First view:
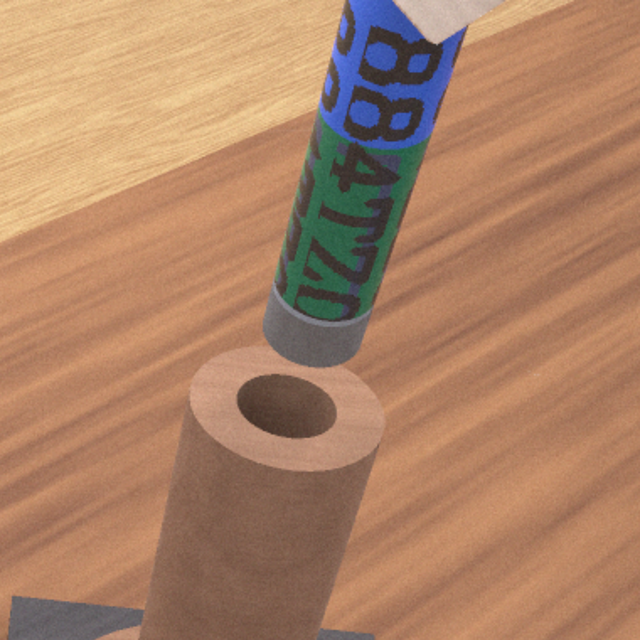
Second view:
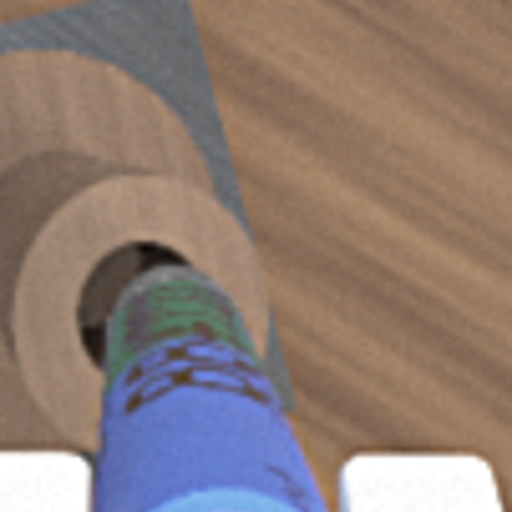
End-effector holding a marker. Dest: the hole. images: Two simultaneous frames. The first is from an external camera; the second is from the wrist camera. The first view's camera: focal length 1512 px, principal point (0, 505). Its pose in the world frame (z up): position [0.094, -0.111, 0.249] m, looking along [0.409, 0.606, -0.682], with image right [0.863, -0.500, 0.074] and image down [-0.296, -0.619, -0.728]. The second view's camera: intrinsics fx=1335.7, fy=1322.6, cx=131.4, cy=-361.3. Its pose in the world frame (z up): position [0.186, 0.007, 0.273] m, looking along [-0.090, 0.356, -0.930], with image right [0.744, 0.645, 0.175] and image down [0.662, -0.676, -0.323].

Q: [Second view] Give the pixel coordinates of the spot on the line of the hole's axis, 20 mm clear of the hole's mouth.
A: (181, 344)
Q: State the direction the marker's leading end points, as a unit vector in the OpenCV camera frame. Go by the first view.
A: [-0.04, 0.60, 0.80]
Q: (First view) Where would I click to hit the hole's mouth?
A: (286, 405)
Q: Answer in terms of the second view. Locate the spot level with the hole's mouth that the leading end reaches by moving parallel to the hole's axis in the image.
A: (153, 319)
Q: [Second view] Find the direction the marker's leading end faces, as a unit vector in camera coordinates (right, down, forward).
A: [0.00, 0.30, 0.95]
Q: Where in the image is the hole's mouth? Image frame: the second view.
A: (143, 312)
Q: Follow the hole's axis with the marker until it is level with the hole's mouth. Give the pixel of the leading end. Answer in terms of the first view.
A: (293, 402)
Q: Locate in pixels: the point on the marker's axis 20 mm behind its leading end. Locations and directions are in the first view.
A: (342, 228)
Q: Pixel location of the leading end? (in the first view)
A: (310, 335)
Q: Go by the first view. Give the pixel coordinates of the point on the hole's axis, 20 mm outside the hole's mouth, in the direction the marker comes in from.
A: (316, 290)
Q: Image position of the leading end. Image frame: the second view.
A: (175, 338)
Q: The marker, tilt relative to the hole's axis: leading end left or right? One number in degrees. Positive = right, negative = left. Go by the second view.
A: 10.0
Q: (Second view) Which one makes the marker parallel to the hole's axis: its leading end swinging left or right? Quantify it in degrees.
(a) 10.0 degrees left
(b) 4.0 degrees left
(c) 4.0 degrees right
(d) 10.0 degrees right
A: a
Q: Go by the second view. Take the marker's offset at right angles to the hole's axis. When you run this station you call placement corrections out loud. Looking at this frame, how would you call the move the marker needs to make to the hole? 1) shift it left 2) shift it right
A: 1
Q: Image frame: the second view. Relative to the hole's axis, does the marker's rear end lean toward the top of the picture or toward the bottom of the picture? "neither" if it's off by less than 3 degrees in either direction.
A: neither
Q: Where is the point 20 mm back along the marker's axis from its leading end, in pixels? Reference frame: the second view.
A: (183, 384)
